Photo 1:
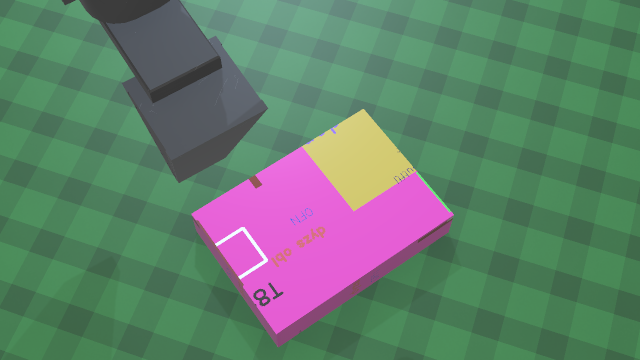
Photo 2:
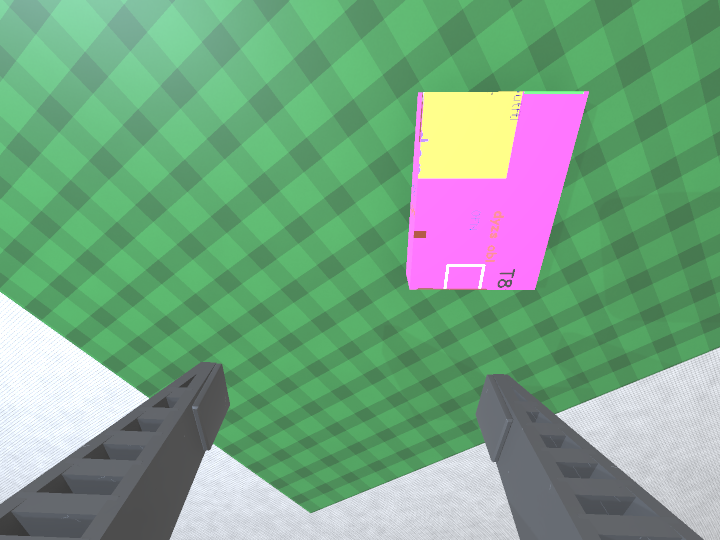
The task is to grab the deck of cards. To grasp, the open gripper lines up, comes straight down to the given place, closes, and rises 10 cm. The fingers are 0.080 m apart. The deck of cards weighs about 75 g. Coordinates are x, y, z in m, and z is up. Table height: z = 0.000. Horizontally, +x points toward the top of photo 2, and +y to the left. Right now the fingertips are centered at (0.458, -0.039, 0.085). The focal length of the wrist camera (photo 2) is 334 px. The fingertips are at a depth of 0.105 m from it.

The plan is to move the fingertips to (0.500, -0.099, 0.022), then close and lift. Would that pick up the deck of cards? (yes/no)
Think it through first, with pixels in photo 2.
Open fingertips: (404, 199) and (592, 207)
Their height above the table: 0.022 m
Way in: clear.
Between the pads: nothing. They close 0.005 m short of it.
Answer: no

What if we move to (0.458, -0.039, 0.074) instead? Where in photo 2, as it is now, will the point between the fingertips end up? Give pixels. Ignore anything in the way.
(354, 363)

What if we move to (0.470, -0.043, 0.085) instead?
(366, 359)
